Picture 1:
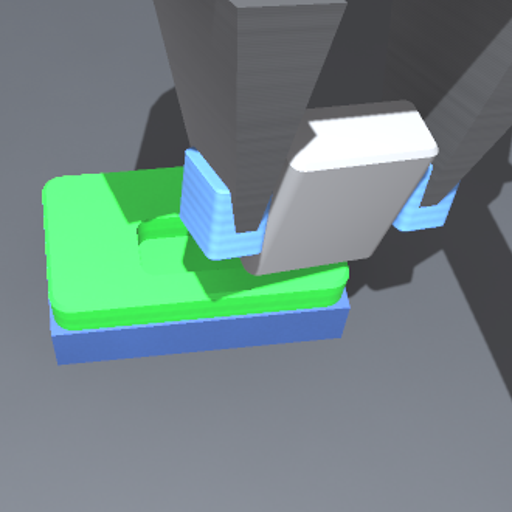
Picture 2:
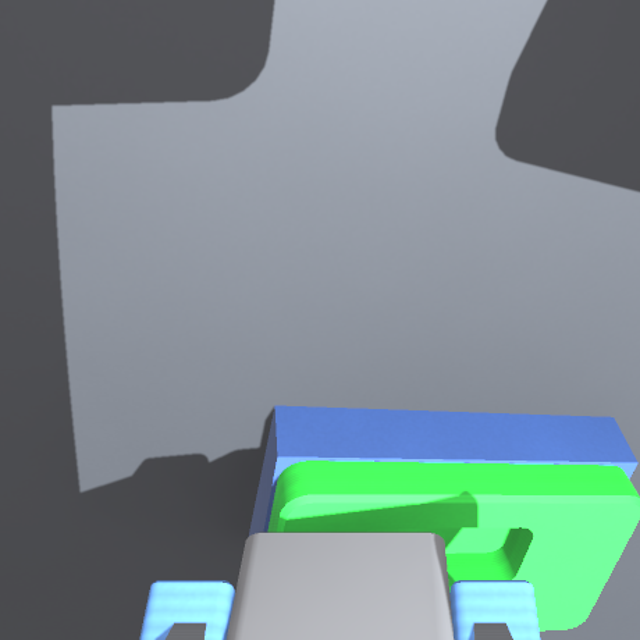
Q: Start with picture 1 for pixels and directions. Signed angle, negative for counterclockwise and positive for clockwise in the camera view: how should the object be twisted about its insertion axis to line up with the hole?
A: 12°
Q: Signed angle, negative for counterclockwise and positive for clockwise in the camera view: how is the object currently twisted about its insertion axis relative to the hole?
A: -12°
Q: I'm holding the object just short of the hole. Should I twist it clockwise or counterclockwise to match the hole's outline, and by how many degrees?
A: Clockwise, 12 degrees.
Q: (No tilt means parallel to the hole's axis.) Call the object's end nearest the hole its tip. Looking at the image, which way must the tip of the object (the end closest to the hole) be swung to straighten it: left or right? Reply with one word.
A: right
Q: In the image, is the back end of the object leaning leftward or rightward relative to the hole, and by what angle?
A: Rightward, 10°
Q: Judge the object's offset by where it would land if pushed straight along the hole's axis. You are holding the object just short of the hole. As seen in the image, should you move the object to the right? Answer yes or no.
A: No
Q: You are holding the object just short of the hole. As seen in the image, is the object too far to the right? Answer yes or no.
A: Yes
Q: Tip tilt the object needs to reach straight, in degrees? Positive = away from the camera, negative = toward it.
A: +3°
